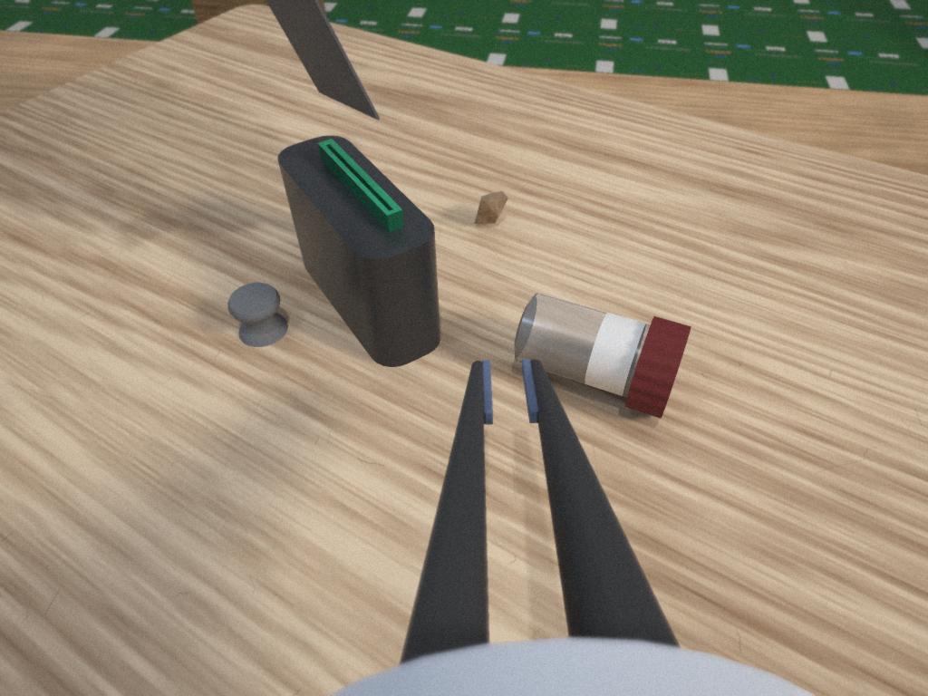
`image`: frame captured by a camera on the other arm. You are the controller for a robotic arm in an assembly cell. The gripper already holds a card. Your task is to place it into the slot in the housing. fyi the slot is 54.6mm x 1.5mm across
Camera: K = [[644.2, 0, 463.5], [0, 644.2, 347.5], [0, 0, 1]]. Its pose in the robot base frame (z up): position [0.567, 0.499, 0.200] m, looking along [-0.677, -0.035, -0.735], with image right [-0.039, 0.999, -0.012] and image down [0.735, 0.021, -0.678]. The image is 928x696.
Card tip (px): (347, 104)
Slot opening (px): (357, 174)
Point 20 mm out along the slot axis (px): (349, 125)
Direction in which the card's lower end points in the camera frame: [0.38, 0.65, 0.66]

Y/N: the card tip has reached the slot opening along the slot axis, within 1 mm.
No
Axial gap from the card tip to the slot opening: 27.7 mm
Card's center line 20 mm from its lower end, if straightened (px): (338, 46)
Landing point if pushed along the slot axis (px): (357, 174)

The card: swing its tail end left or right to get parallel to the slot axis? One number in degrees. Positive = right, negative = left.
21

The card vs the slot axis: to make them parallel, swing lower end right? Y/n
No

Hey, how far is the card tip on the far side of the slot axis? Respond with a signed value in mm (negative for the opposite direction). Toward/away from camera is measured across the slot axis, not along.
0.0

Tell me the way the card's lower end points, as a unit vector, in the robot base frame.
[0.01, 0.37, -0.93]

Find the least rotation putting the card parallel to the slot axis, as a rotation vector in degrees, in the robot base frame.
[-22, 1, 0]

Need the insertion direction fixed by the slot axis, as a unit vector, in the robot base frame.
[0.00, 0.00, -1.00]

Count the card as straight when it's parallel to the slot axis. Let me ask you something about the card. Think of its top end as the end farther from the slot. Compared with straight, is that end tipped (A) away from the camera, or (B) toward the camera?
A

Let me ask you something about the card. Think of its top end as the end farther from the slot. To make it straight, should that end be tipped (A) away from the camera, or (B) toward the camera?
B

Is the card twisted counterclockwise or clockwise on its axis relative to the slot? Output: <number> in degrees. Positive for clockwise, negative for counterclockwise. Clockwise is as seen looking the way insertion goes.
-1

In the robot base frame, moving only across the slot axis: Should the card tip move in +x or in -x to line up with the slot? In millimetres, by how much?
0.0 mm
